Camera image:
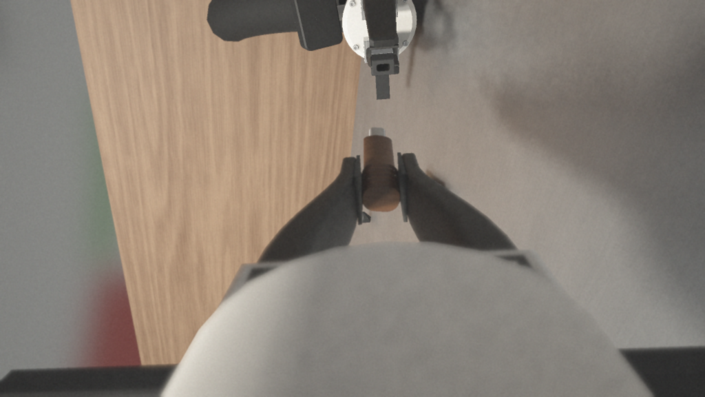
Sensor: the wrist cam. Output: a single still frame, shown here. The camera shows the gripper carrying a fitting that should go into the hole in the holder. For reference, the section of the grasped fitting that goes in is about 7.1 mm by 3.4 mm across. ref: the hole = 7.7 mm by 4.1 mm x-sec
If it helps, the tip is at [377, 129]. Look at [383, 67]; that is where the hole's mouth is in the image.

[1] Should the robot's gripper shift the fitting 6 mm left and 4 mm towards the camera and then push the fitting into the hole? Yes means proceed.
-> No. That move goes the wrong way. Turn the fitting 9° counterclockwise, as seen from its tail end. Move the fitting 6 mm right and 4 mm towards the camera. Then slide it straight in.
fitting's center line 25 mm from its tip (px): [378, 158]
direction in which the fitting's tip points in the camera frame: [0.02, -0.60, 0.80]
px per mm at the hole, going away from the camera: 1.7
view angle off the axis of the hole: 20°
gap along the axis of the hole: 66 mm
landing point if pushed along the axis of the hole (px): [373, 76]
